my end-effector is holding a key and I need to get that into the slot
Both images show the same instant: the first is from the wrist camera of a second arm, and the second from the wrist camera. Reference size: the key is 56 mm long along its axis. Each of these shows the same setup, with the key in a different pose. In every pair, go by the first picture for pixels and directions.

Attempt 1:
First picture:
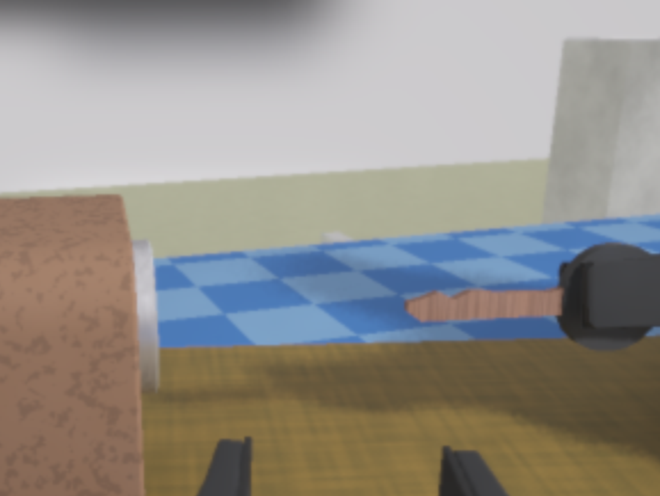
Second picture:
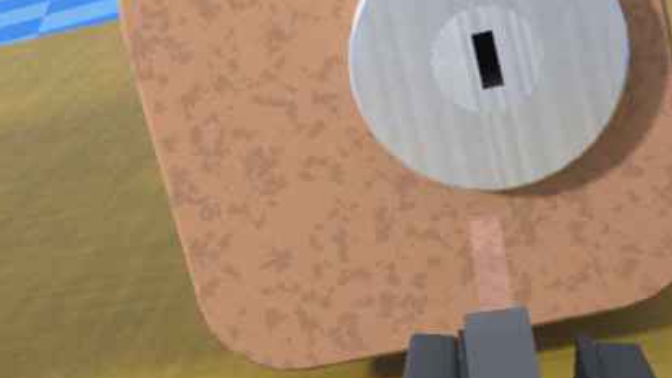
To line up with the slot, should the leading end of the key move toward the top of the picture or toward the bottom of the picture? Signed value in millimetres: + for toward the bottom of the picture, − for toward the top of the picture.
-0.7

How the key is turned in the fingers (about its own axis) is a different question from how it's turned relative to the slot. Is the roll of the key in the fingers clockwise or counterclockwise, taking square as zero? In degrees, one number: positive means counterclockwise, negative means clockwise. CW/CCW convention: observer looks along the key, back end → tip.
11

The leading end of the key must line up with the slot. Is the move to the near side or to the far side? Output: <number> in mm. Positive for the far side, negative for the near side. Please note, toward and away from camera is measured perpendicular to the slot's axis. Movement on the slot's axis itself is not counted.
2.7

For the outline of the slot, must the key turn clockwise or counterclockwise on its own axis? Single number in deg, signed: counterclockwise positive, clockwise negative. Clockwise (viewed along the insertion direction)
4

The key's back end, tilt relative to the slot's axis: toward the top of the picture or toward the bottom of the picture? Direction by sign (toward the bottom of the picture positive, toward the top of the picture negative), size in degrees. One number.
0
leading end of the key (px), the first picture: [406, 306]
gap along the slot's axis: 51.5 mm

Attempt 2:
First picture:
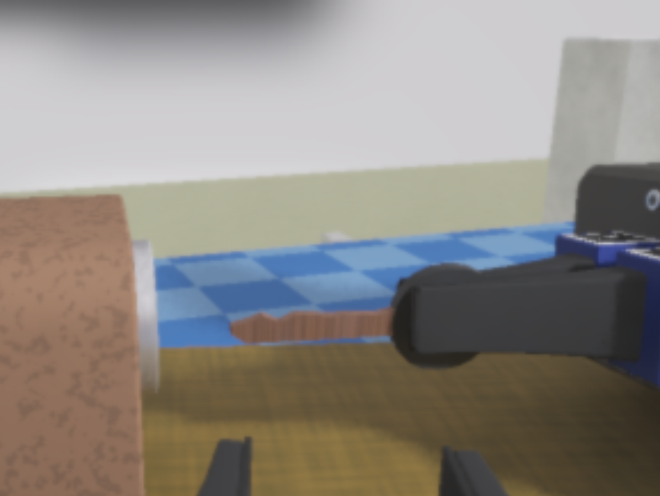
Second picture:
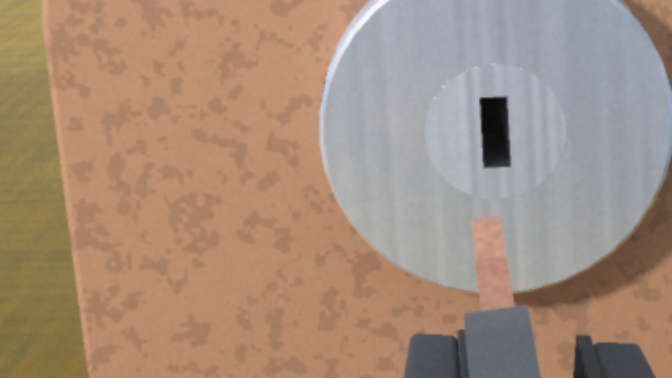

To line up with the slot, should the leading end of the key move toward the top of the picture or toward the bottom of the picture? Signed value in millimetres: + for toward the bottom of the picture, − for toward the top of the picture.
-3.3

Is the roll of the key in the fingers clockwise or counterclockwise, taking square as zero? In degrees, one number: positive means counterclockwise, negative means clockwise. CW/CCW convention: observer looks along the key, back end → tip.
11

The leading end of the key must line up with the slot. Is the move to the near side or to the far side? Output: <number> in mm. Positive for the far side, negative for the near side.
0.6

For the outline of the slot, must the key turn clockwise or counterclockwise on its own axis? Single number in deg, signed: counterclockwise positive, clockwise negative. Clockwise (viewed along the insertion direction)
-5

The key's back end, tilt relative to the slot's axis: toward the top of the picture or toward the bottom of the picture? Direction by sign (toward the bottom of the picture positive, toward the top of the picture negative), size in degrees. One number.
0
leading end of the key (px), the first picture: [230, 328]
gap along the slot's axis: 15.5 mm

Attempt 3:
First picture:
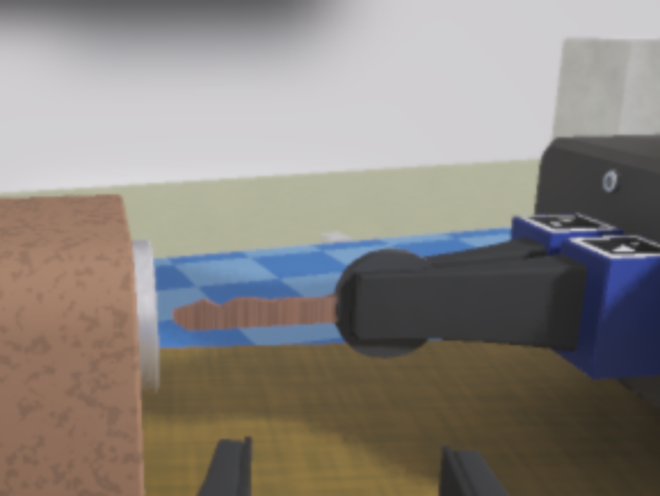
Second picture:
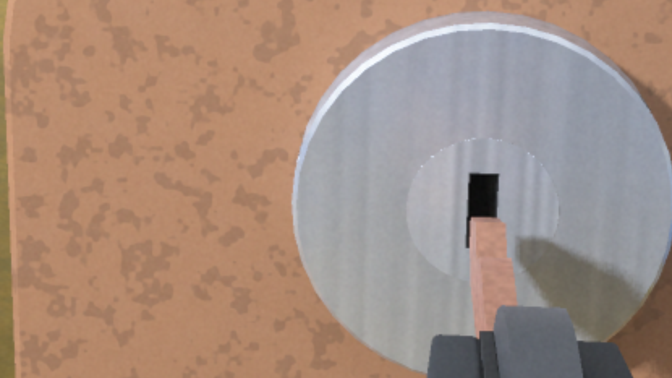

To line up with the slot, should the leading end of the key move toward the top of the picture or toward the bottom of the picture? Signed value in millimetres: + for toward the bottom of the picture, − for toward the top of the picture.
0.0

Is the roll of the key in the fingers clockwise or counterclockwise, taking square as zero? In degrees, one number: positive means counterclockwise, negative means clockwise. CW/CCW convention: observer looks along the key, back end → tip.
0

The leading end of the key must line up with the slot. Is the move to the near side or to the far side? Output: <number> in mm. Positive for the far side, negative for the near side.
0.0

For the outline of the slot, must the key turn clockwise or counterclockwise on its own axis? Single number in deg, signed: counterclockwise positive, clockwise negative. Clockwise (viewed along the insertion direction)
0

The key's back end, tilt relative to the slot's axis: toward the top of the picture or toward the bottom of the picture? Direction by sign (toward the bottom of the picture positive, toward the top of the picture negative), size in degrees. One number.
0
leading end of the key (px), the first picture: [172, 315]
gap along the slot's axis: 4.0 mm

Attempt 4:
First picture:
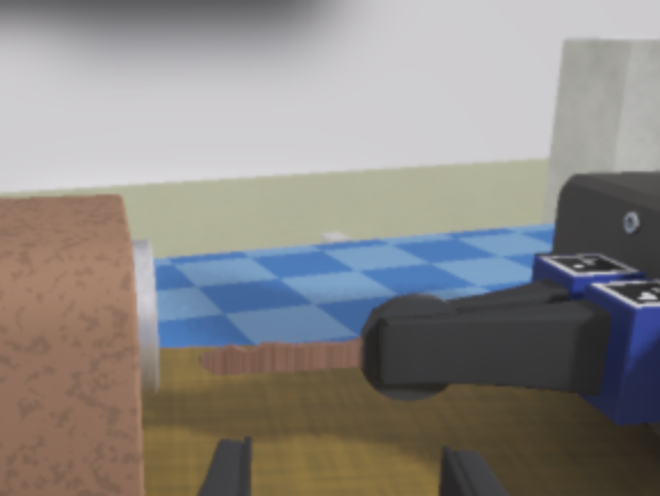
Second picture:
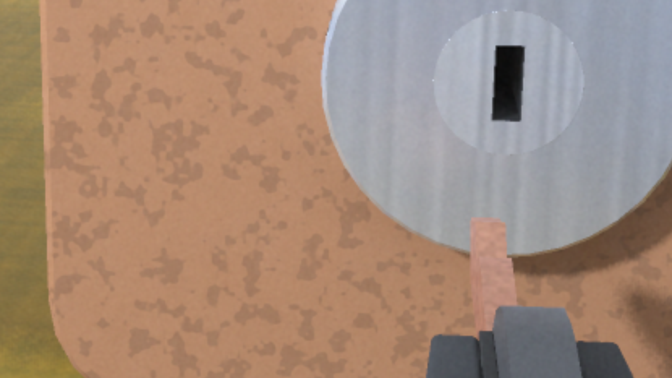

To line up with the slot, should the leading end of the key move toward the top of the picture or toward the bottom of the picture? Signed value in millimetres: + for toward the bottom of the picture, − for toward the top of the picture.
-9.3

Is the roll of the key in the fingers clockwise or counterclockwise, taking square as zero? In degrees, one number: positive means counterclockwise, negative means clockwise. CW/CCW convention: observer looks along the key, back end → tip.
0

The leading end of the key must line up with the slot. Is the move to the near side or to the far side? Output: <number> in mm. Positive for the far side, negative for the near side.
-1.5

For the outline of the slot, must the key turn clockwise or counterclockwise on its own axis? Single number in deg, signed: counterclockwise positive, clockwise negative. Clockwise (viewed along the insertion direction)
0

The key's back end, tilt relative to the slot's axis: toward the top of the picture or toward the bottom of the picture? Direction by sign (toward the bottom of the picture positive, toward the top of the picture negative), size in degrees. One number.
0
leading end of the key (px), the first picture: [200, 360]
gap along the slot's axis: 9.3 mm

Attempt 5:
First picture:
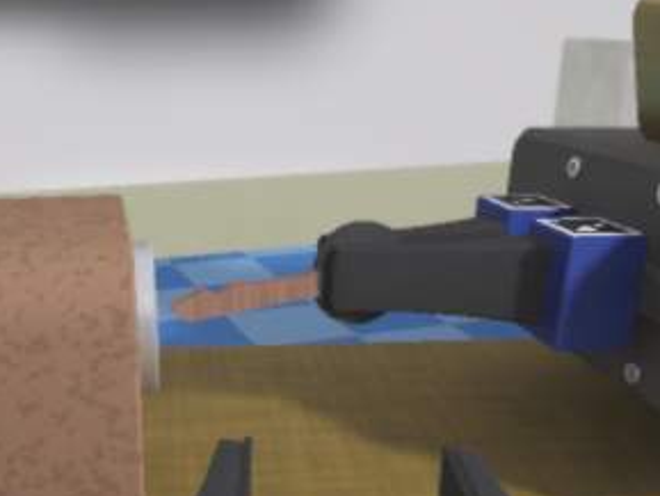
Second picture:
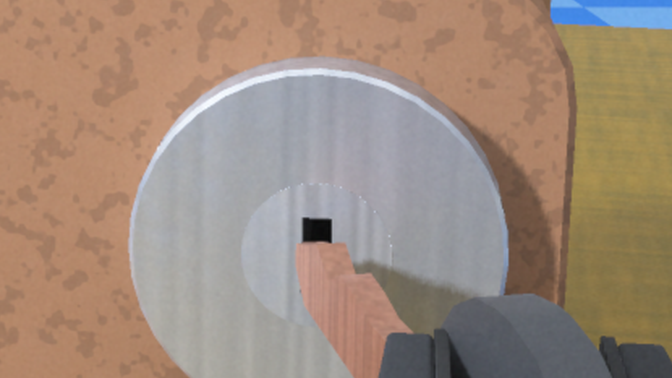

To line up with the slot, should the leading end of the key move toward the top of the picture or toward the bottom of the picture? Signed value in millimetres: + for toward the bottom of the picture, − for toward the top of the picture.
1.4

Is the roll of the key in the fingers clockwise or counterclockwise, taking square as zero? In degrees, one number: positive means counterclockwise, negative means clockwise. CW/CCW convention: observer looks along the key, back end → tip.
0

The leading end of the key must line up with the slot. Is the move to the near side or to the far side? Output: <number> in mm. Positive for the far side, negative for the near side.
0.8

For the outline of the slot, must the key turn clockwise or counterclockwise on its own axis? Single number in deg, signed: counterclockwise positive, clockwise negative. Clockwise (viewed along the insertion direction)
0

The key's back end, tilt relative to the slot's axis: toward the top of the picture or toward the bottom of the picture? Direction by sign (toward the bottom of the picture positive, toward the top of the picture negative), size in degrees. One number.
-7
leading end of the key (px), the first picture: [172, 308]
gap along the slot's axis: 4.0 mm

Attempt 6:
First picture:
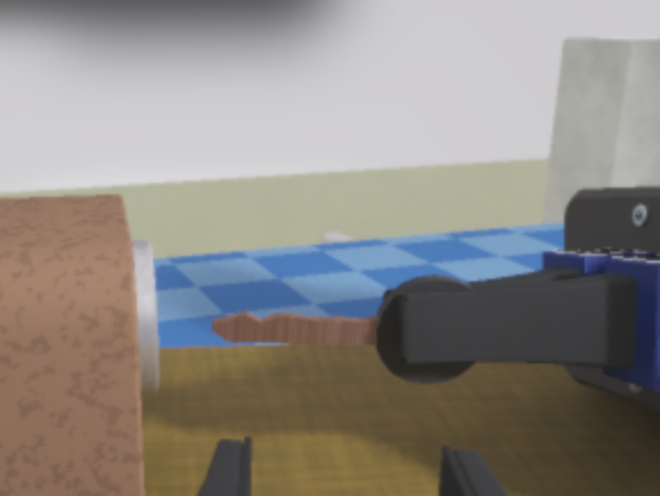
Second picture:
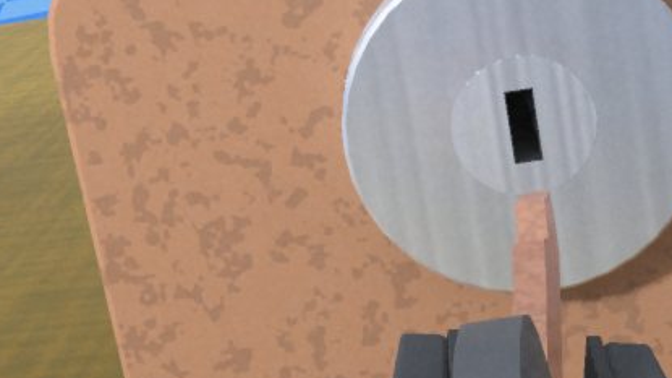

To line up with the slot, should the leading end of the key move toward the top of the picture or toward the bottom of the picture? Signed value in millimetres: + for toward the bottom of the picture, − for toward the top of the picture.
-2.5

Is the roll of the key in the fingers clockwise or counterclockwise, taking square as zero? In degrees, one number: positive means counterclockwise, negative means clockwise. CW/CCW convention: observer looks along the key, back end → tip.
15

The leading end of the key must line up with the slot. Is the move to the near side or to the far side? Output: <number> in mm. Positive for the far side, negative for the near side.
-0.7

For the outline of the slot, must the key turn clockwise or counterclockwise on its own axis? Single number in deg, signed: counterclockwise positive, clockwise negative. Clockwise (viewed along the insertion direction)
-3

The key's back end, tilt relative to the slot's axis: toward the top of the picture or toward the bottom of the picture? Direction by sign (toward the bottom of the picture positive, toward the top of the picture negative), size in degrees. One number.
4
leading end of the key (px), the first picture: [212, 325]
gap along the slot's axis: 12.1 mm
